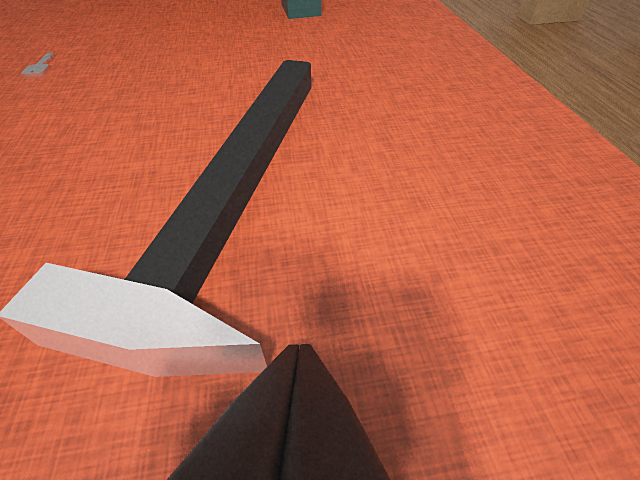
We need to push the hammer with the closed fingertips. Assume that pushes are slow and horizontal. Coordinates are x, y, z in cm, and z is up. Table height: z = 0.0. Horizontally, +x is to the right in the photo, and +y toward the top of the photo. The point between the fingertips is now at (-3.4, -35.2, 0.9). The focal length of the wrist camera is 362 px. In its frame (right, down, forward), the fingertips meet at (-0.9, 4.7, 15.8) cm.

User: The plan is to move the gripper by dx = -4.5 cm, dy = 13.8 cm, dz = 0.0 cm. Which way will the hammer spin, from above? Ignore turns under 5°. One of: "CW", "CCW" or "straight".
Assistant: CCW

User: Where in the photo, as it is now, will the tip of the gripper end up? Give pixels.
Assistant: (241, 157)

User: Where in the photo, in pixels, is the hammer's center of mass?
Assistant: (148, 292)

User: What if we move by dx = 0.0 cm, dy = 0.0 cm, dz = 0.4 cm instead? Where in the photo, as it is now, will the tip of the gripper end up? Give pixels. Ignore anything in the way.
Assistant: (298, 344)

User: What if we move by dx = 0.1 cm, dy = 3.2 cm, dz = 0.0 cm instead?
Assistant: (304, 287)
